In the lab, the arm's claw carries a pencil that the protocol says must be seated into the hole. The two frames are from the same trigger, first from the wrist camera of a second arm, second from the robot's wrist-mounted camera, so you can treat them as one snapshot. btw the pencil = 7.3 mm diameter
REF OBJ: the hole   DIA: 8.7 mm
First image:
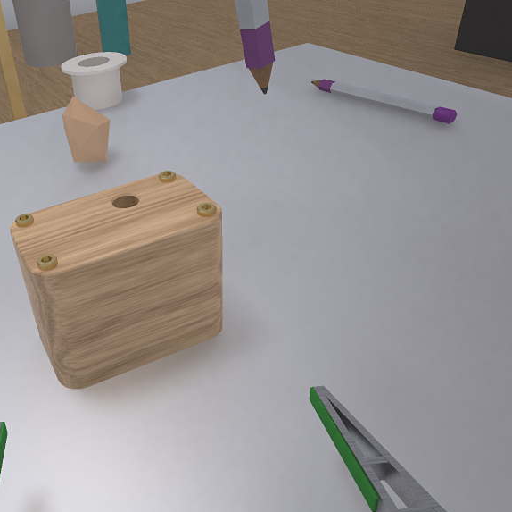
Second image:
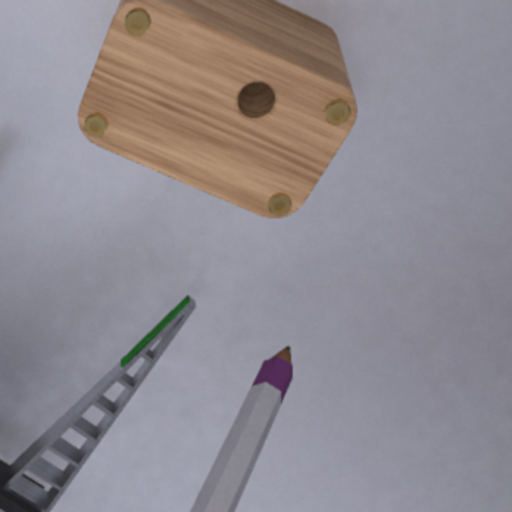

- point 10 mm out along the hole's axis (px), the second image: [256, 118]
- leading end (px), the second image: [288, 346]
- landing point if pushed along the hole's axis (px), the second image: [282, 259]
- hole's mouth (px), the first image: [125, 200]
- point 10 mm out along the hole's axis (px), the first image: [121, 172]
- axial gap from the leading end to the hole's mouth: 37.6 mm
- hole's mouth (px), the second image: [256, 101]

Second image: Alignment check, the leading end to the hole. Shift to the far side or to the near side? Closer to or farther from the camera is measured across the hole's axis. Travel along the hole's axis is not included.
near side

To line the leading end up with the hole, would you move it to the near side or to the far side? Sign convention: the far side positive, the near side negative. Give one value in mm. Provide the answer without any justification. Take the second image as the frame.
-43.8
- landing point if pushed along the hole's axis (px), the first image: [259, 224]

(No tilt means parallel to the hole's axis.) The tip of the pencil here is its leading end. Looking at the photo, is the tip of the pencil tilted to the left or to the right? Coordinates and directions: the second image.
To the right.

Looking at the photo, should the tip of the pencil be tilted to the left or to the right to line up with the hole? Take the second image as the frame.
To the left.
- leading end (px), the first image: [265, 93]
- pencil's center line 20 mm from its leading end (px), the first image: [252, 13]
